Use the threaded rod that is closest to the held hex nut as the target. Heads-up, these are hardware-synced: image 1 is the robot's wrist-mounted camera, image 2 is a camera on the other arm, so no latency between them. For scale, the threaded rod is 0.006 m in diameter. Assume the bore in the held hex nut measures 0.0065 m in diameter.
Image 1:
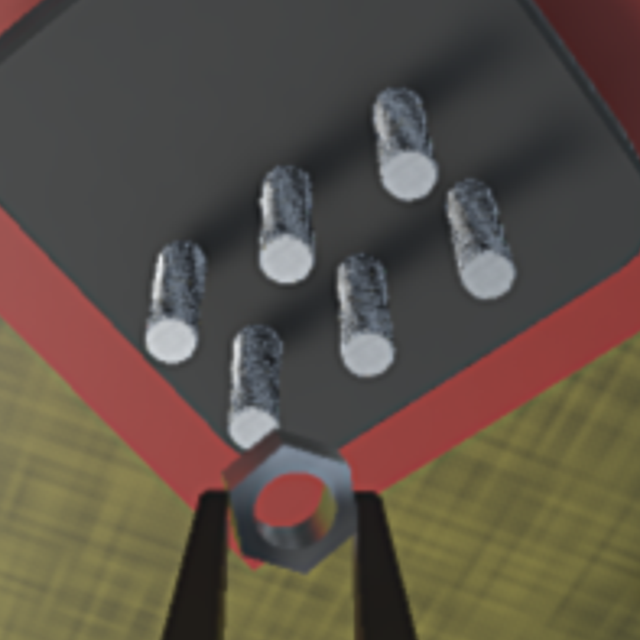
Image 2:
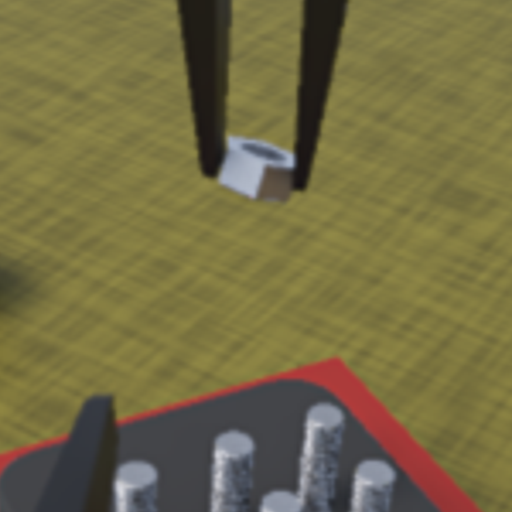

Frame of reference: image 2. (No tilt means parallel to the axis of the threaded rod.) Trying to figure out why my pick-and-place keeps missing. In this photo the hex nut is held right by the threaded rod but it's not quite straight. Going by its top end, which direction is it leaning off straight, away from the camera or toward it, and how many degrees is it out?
Away from the camera, 14°
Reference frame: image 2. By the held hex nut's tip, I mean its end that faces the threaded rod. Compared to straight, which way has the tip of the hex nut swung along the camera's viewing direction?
Toward the camera
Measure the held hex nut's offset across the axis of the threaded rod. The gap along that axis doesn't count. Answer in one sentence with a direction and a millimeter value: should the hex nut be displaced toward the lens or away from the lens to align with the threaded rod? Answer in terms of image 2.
It should be displaced 1.1 mm toward the lens.
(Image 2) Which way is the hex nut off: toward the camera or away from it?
Away from the camera, 1.1 mm.
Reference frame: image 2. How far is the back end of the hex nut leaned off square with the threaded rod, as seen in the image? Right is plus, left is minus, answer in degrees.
12°
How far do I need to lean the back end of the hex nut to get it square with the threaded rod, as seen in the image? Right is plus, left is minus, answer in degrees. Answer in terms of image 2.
-12°
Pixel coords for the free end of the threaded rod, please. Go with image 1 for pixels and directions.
(286, 260)
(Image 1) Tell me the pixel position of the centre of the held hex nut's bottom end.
(283, 489)
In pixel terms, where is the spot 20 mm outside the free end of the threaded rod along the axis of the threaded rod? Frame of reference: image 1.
(285, 351)
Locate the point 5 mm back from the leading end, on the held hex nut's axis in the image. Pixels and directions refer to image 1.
(295, 510)
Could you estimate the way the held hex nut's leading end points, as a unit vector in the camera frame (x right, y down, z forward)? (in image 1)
[-0.17, -0.31, 0.93]
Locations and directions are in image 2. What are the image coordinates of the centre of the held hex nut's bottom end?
(253, 187)
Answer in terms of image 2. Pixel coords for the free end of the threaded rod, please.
(234, 443)
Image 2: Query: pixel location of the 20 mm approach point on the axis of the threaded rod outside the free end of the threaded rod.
(241, 339)
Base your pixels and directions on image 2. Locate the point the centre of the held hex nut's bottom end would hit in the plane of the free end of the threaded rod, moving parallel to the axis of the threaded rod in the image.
(236, 439)
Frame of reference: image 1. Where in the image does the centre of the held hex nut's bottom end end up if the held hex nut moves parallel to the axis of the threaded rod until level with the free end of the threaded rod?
(287, 251)
